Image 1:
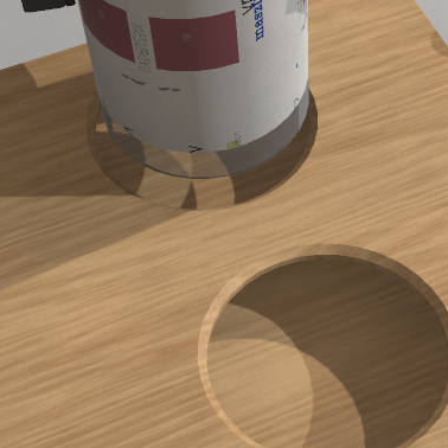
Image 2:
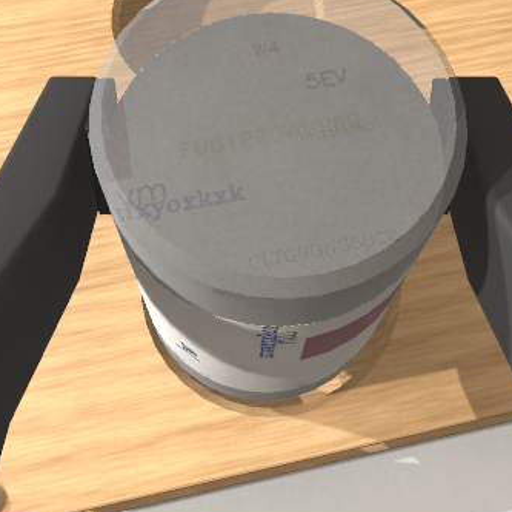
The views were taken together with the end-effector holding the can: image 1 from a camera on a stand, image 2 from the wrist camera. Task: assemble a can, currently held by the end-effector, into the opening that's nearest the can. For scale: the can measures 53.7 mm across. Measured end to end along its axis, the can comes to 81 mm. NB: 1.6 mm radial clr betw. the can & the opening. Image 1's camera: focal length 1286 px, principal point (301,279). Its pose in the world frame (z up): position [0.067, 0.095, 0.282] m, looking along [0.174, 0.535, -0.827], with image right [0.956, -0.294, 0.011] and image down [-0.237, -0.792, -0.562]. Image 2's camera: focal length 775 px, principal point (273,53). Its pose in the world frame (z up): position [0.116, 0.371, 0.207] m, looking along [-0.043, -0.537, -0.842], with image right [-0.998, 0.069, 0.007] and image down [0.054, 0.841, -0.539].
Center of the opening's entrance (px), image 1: (202,119)
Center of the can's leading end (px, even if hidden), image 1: (206,102)
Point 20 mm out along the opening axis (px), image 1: (198,66)
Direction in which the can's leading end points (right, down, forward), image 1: [0.02, 0.56, 0.83]
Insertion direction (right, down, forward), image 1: [-0.01, 0.56, 0.83]
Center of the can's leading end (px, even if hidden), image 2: (264,274)
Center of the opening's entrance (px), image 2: (271,274)
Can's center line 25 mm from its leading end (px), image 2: (267,237)
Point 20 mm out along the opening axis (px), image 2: (271,246)
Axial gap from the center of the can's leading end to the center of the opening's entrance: 4.5 mm
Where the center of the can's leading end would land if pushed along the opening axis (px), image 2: (264,280)
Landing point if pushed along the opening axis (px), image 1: (207,114)
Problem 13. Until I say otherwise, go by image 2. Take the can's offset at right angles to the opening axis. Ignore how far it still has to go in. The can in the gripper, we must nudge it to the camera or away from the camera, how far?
Away from the camera, 1.4 mm.
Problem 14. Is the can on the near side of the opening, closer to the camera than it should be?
Yes
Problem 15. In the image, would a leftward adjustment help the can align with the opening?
No
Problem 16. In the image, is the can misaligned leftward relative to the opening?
Yes
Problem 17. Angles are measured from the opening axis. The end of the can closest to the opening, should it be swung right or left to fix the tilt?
It should be swung right.
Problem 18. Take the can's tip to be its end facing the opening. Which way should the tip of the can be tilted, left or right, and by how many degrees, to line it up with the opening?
Right, 2 degrees
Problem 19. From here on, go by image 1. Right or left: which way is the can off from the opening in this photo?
It's off to the right.
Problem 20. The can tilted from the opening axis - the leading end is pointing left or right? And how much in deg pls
2 degrees right
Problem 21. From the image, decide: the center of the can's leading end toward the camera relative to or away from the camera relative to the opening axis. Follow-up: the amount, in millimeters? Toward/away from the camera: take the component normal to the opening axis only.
1.6 mm away
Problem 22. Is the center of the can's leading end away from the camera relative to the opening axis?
Yes
